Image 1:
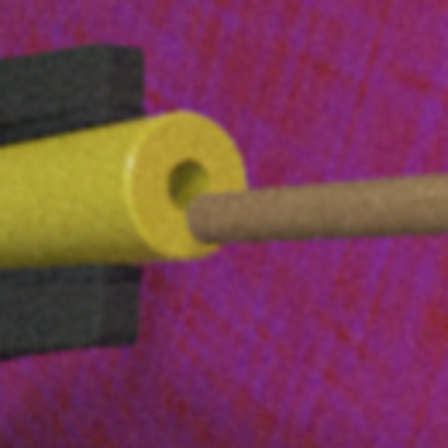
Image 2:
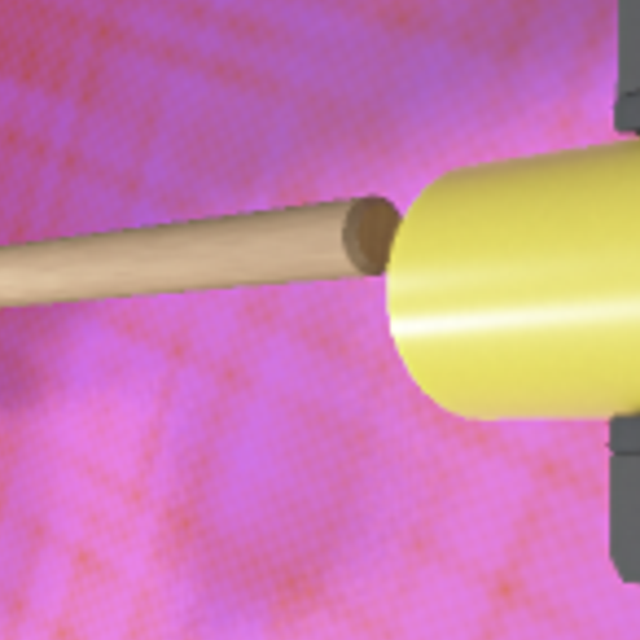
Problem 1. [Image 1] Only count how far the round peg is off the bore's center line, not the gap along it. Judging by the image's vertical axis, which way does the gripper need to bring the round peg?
Up
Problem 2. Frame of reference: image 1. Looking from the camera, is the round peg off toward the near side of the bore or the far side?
Near side
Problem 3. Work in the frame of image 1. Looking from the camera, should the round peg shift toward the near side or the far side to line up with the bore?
Far side
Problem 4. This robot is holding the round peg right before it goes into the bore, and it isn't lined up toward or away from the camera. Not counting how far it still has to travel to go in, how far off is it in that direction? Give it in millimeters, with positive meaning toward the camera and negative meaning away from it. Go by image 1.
+2.5 mm
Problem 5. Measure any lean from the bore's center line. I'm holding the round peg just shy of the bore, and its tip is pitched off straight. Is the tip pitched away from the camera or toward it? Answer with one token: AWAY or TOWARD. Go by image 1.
TOWARD
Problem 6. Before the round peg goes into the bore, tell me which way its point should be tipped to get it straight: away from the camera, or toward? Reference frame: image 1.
Away
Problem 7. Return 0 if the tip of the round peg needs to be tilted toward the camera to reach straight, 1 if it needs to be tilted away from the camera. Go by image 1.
1
